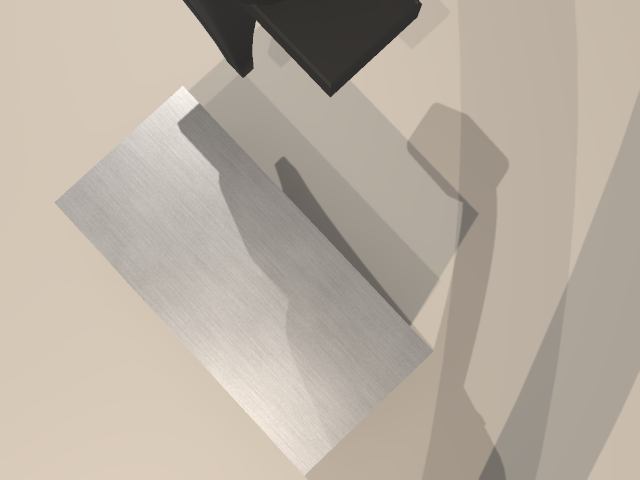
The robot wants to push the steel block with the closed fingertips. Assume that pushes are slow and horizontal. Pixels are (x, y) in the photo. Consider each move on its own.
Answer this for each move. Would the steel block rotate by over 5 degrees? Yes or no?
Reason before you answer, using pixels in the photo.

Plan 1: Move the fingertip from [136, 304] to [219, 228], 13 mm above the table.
Center of mass: [253, 276]
Looking along the push, its line passes 29 mm left of the center of mass.
Pushing on the left turns it clockwise.
Answer: Yes

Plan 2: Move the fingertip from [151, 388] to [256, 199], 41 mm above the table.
Center of mass: [253, 276]
Looking along the push, its line passes 13 mm left of the center of mass.
Pushing on the left turns it clockwise.
Answer: Yes

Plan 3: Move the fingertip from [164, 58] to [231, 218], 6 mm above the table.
Center of mass: [253, 276]
Looking along the push, its line passes 2 mm right of the center of mass.
That leaves almost no lever to turn it.
Answer: No
